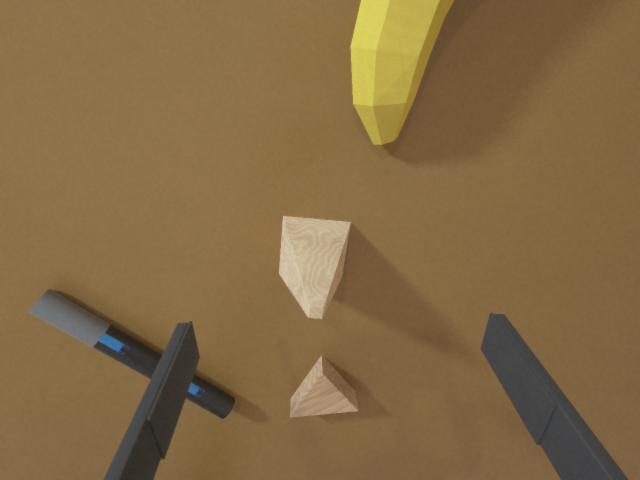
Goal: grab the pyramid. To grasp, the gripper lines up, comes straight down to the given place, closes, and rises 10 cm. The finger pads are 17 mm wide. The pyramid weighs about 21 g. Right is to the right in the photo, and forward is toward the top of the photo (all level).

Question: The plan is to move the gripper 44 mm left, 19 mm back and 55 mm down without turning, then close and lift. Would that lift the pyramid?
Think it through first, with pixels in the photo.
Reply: Open fingertips: [143, 292] and [343, 286]
Their height above the table: 35 mm
Way in: clear.
The fingers overlap it by 23 mm from their tips.
Width at the pads: 18 mm
Once gripped, the pads press on it about 15° from head-on.
Weight: about 21 g
Center of mass: [314, 264], 2 mm horizontally from the middle of where it's gripped
The pads can hold that.
Answer: Yes.
